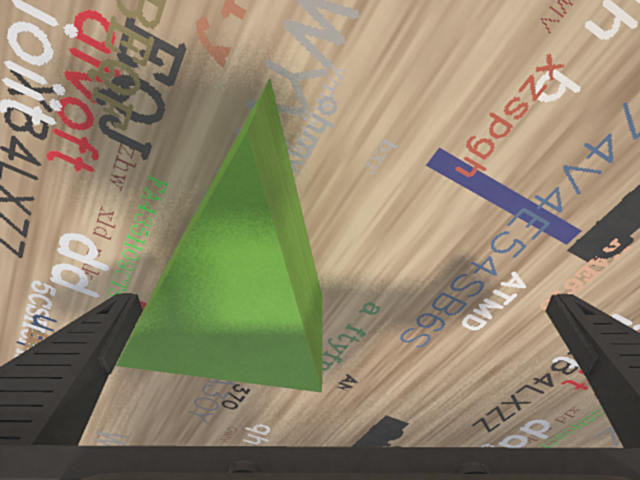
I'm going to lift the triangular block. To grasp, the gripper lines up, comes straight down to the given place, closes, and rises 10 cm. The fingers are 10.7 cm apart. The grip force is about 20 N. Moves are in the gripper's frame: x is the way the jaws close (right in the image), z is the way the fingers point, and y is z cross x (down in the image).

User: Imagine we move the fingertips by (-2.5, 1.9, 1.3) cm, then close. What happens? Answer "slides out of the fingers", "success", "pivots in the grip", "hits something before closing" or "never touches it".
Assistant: success
